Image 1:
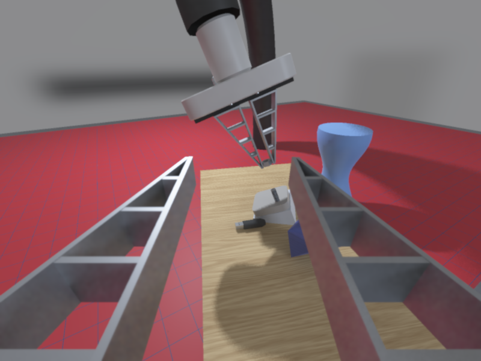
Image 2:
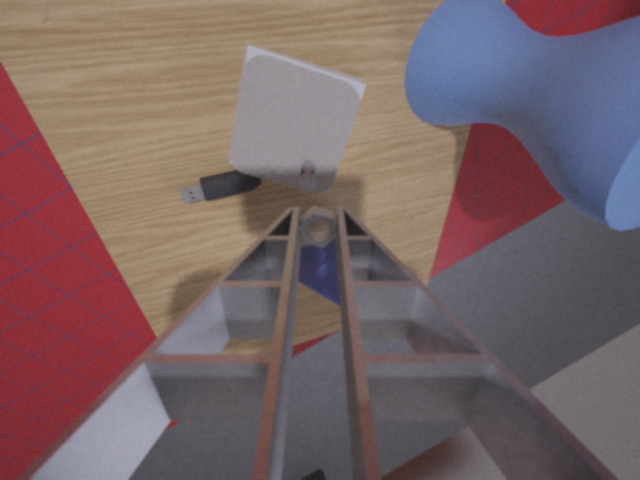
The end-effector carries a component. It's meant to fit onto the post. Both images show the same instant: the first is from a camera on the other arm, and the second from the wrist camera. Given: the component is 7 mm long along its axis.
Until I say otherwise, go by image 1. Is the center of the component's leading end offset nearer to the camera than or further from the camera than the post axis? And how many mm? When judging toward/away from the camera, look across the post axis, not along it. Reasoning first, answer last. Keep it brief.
Image 1: leading end at (267, 164), post at (272, 189)
Image 2: leading end at (318, 222), post at (307, 181)
Let g be the gap along the axis, d the offset away from image 1's camera, and s the offset to the right in image 1
s ≈ 5.4 mm
In image 1 it looks 35.6 mm out along the axis: 0.89 g + 0.46 d = 35.6
In image 2 it looks 15.0 mm out along the axis: 0.38 g - 0.93 d - 0.01 s = 15.0
Solving: g = 39.9 mm, d = 0.1 mm
Answer: further, 0.1 mm
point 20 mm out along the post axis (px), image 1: (268, 178)
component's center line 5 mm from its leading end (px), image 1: (266, 161)
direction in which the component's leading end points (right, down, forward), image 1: [0.36, 0.85, 0.38]
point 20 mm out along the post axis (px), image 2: (305, 198)
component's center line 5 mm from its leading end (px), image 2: (318, 228)
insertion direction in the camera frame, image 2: [0.00, -0.53, 0.84]
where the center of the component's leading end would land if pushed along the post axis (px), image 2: (318, 182)
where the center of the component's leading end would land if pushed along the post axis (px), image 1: (276, 188)
